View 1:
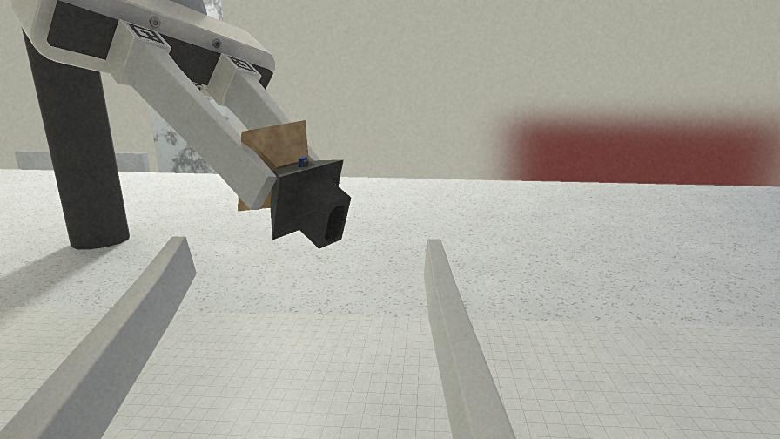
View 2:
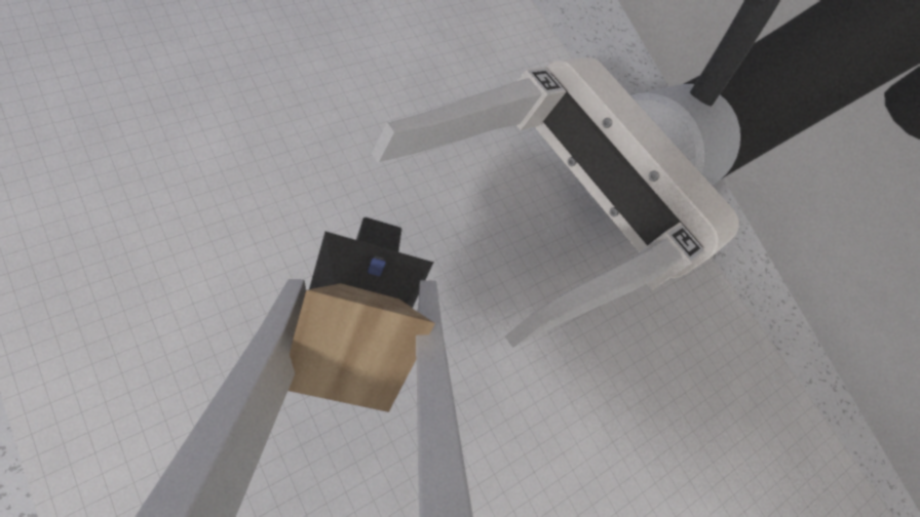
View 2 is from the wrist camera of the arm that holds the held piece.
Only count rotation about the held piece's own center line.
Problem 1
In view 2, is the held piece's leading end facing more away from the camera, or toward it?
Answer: away
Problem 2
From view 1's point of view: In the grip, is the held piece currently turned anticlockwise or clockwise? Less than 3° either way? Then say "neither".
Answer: anticlockwise
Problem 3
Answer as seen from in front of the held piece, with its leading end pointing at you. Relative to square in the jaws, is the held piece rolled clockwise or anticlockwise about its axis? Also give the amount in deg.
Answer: anticlockwise, 19.7°
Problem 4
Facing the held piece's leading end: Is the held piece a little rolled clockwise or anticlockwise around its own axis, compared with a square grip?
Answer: anticlockwise
